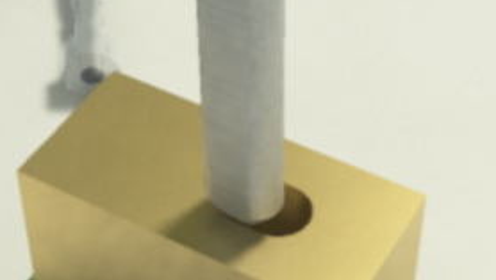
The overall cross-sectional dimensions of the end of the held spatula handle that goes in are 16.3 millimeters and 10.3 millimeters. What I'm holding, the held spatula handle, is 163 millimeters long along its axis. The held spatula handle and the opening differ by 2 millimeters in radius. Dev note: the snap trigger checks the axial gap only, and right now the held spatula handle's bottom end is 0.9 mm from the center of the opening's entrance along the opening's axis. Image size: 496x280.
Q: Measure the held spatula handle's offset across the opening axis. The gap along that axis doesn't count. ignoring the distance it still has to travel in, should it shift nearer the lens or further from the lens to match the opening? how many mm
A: further from the lens, 2.0 mm
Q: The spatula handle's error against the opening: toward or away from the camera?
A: Toward
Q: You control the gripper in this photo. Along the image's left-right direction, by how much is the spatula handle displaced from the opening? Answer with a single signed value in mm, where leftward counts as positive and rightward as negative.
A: +4.0 mm
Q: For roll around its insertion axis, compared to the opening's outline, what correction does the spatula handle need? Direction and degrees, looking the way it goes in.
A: Counterclockwise 3°
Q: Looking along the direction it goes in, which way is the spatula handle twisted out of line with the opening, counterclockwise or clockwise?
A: It's twisted 3° clockwise out of line.
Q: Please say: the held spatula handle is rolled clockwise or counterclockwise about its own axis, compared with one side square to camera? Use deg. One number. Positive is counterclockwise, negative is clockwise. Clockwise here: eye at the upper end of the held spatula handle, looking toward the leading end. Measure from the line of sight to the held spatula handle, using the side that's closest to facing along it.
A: -33
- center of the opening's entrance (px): (264, 204)
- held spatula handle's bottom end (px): (244, 208)
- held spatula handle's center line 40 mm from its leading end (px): (241, 55)
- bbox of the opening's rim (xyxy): [216, 173, 313, 236]
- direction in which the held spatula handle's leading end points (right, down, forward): [0.02, 0.75, 0.66]
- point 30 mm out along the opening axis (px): (266, 94)
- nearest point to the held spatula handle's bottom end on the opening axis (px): (264, 201)
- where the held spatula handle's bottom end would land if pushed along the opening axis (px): (244, 211)
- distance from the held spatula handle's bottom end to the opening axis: 4.5 mm
